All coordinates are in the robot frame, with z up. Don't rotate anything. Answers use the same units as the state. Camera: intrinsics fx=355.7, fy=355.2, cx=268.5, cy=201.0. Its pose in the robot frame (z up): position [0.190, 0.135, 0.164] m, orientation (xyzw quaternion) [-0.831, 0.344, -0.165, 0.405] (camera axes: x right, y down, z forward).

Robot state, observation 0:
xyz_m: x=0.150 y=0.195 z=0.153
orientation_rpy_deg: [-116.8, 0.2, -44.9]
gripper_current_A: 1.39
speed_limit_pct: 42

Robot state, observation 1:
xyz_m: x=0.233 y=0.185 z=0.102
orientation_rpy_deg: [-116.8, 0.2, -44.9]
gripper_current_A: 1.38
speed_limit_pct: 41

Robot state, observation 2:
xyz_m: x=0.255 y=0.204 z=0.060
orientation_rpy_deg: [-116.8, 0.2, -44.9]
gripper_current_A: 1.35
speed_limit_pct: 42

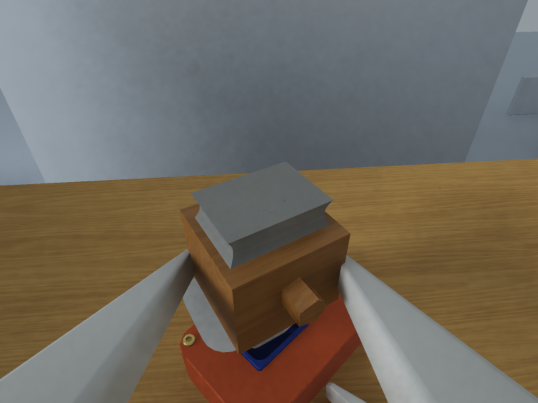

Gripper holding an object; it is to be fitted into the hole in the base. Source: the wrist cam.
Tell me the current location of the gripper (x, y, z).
x=0.255 y=0.204 z=0.060
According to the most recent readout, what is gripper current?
1.35 A
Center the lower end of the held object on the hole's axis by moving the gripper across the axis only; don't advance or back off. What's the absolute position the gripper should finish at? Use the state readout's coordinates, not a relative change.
x=0.257 y=0.203 z=0.060
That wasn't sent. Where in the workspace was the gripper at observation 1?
x=0.233 y=0.185 z=0.102
